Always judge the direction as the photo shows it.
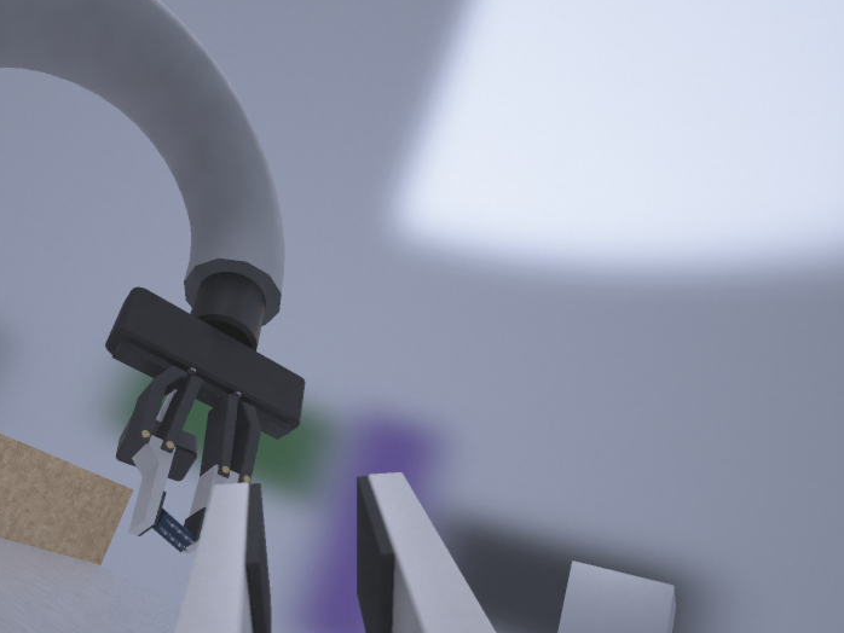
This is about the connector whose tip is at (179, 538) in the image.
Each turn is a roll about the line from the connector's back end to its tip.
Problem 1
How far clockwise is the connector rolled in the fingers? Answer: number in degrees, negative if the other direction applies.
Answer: 18.7
